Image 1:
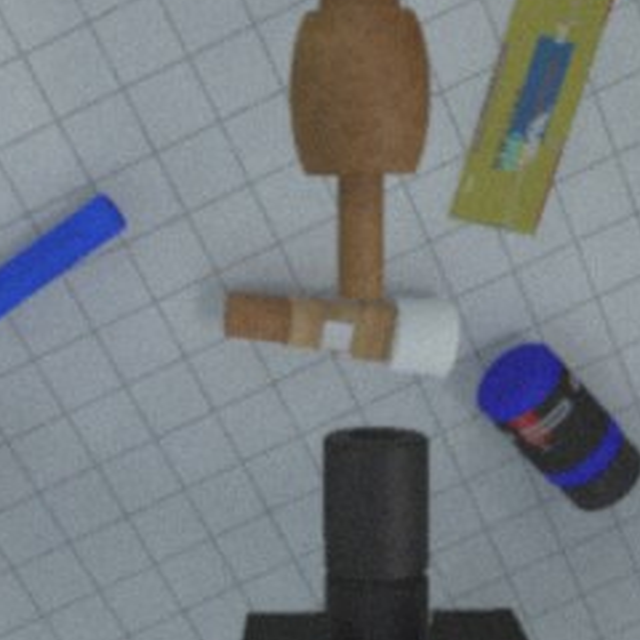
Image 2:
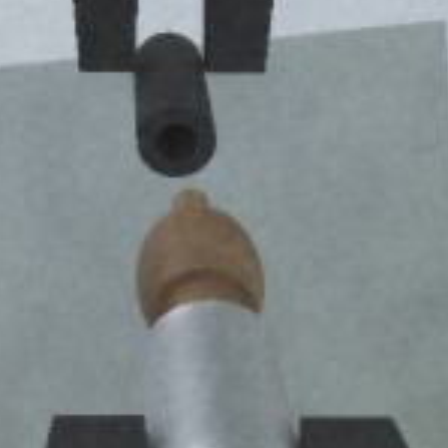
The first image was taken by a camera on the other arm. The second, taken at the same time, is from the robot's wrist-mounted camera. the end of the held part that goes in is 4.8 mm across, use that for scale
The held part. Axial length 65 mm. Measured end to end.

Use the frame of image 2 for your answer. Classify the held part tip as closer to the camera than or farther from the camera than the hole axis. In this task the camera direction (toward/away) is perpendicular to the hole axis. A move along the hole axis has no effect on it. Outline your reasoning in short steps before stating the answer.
Image 2: tip at (190, 204), hole at (176, 141)
Image 1: tip at (360, 296), hole at (375, 435)
Let g be the gap along the axis, d the offset away from image 2's camera, and s the offset to the right in image 2
s ≈ 0.8 mm
In image 2 it looks 8.1 mm out along the axis: 0.37 g + 0.93 d = 8.1
In image 1 it looks 14.3 mm out along the axis: 0.98 g + 0.18 d - 0.04 s = 14.3
Solving: g = 14.1 mm, d = 3.1 mm
So: farther
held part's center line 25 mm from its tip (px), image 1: (359, 52)
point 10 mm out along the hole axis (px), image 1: (375, 338)
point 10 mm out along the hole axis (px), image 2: (179, 170)
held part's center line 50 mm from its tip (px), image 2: (217, 422)
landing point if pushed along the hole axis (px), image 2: (184, 162)
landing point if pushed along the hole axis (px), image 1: (361, 430)
